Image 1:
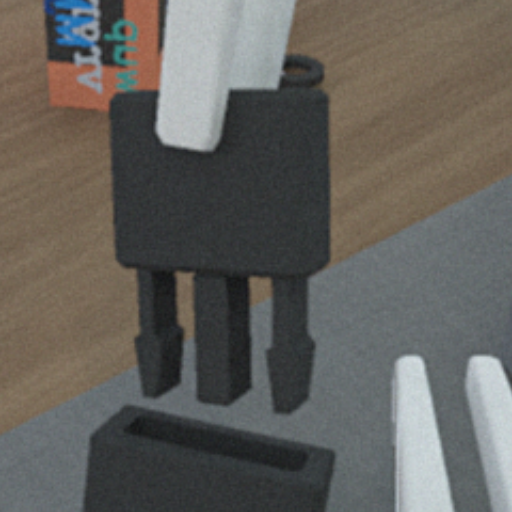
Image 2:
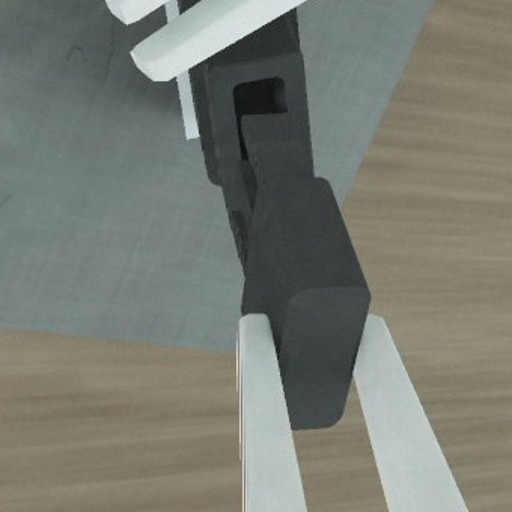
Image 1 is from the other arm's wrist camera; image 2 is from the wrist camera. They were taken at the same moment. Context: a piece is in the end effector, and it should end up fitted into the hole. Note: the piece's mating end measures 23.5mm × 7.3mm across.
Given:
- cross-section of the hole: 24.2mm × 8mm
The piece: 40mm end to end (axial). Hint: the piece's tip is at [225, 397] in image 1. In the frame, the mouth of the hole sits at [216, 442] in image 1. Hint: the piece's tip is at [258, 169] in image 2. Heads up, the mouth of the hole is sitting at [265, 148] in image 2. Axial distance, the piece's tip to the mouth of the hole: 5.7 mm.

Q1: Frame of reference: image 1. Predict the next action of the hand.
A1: Swing the piece's tail end 10° right, pivoting on its tip. Roll it 10° counterclockwise, as seen from its tail end. Shift the piece 0.0019 m toward the camera. Then guide it straight in.
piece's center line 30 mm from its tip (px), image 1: [218, 169]
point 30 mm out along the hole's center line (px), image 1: [249, 219]
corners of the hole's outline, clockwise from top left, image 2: [231, 84], [283, 75], [297, 207], [249, 215]
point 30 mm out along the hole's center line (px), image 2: [298, 257]
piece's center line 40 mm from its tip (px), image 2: [318, 367]
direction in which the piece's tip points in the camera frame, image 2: [-0.09, -0.68, 0.73]
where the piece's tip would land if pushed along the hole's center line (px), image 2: [253, 151]
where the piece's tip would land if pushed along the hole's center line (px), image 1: [219, 437]
